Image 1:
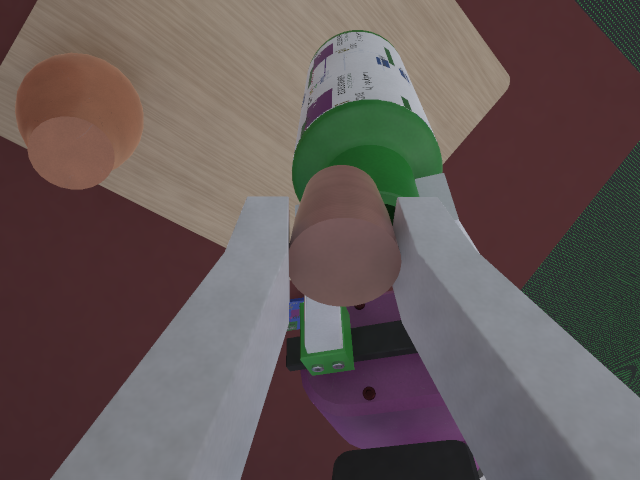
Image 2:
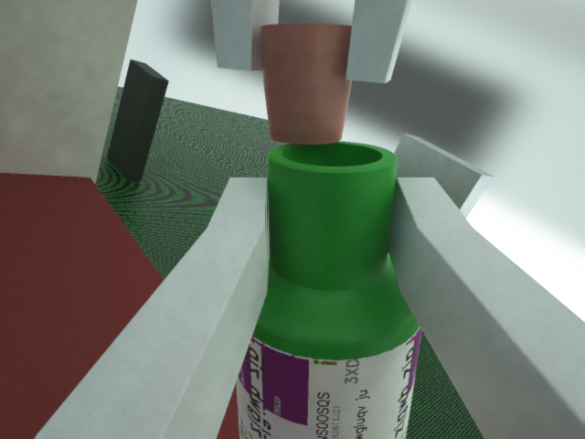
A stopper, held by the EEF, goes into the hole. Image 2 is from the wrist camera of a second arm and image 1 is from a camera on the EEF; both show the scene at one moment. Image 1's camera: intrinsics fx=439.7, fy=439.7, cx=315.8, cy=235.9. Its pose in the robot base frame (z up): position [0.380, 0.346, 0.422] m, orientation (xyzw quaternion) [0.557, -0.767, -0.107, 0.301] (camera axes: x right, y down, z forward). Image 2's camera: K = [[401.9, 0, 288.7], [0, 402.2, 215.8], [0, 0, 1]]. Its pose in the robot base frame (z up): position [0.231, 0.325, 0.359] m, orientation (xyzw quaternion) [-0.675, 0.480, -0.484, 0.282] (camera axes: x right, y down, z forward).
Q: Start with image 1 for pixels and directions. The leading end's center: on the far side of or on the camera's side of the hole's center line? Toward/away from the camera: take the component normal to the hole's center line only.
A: Camera's side

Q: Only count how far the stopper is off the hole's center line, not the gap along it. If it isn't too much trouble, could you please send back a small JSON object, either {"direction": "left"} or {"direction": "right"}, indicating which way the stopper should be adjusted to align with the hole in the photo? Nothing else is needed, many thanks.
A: {"direction": "right"}

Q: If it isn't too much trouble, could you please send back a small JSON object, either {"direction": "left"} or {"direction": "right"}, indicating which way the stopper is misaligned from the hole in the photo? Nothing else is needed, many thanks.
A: {"direction": "left"}
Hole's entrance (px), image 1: (373, 238)
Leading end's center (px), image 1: (340, 198)
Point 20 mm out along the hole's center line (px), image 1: (380, 296)
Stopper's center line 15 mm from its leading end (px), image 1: (342, 237)
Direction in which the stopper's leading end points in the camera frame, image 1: [0.02, -0.58, 0.81]
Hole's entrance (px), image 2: (331, 153)
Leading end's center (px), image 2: (305, 137)
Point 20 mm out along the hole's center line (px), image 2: (335, 49)
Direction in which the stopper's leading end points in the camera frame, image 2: [-0.01, 0.93, 0.36]
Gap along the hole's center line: 0.7 mm
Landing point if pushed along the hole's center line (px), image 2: (305, 140)
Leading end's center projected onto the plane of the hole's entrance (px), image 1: (340, 197)
